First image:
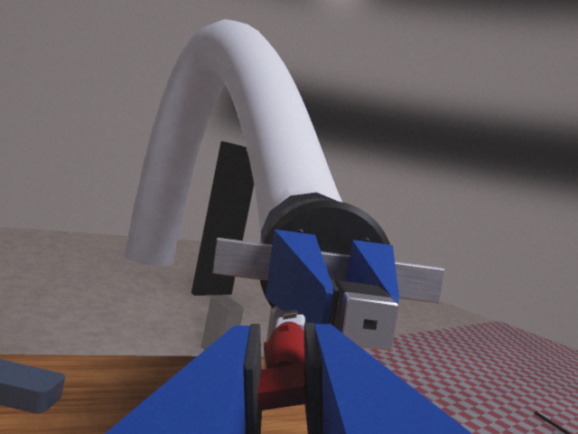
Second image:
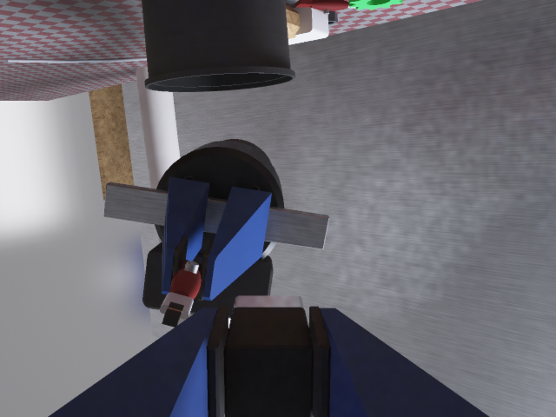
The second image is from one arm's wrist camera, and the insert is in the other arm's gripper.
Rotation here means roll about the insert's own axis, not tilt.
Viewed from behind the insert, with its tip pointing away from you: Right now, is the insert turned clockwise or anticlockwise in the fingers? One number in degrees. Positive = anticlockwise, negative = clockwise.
8

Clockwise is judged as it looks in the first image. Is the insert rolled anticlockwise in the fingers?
yes

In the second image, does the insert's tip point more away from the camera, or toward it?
toward

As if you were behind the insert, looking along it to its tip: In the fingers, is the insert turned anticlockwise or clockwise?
anticlockwise
